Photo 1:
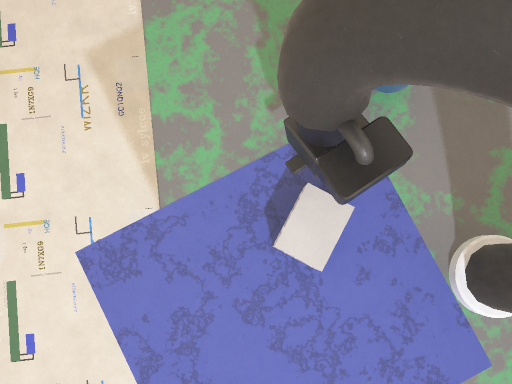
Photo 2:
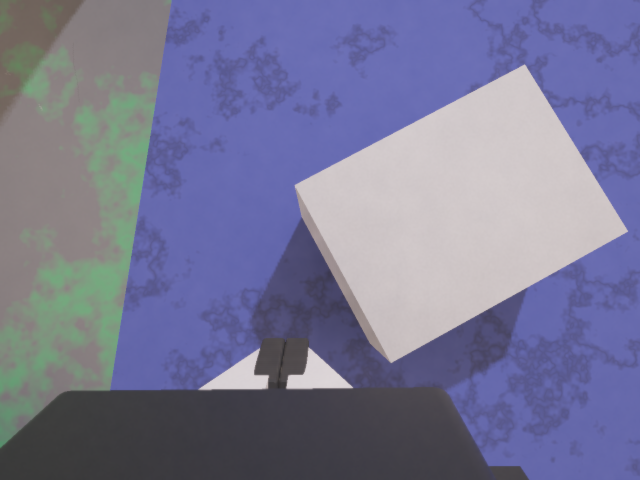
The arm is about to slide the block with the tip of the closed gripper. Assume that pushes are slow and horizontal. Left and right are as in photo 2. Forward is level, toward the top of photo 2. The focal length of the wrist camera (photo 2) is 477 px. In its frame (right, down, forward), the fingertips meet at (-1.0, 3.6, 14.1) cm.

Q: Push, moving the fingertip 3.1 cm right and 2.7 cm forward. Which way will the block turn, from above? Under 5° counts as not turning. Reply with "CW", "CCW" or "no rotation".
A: no rotation
